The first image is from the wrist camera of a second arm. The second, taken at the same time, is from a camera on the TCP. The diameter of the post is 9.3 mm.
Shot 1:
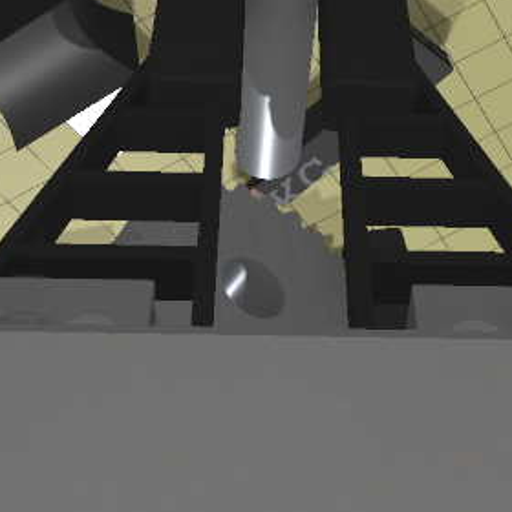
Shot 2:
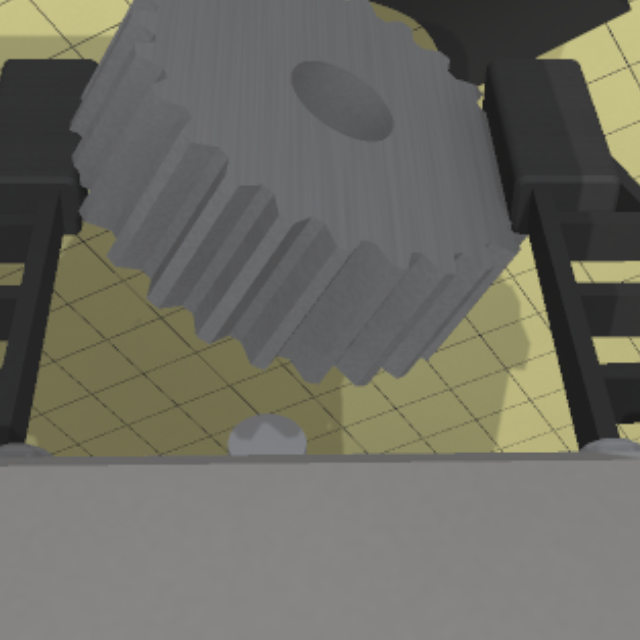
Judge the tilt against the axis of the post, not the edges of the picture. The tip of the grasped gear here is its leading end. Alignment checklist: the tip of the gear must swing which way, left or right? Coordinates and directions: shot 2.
right
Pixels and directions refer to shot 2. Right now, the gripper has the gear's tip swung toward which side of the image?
Left
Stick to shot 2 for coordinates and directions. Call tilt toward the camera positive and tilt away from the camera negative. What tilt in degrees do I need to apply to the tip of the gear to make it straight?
+3°
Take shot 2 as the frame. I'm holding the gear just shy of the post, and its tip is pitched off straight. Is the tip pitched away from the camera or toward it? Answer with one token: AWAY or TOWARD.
AWAY
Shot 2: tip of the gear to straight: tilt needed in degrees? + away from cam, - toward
-3°
